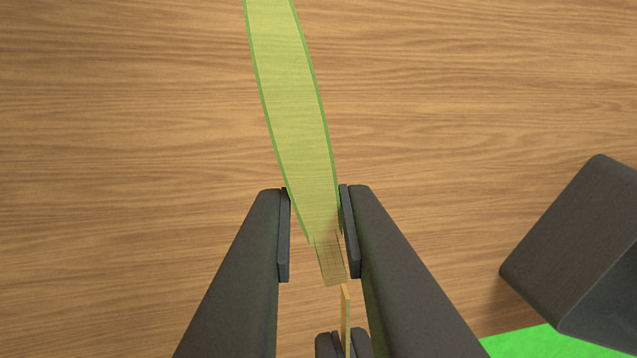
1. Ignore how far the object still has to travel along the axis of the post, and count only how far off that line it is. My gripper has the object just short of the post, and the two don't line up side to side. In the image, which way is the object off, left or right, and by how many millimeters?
Left, 3 mm
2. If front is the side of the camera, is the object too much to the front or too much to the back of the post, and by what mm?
Too much to the front, 4 mm.
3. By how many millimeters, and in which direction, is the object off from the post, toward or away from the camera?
4 mm toward the camera
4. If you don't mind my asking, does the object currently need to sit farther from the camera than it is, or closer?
farther
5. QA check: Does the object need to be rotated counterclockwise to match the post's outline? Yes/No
Yes
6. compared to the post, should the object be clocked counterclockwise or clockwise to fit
counterclockwise
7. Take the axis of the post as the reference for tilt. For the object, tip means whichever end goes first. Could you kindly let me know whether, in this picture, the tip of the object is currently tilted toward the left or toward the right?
The tip is tilted toward the right.
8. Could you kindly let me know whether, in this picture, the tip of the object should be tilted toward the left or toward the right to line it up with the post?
The tip should be tilted toward the left.
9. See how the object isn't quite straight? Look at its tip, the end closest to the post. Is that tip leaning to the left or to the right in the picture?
Right
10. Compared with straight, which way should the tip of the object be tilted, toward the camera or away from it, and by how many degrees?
Away from the camera, 16°
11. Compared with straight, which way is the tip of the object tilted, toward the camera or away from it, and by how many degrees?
Toward the camera, 16°
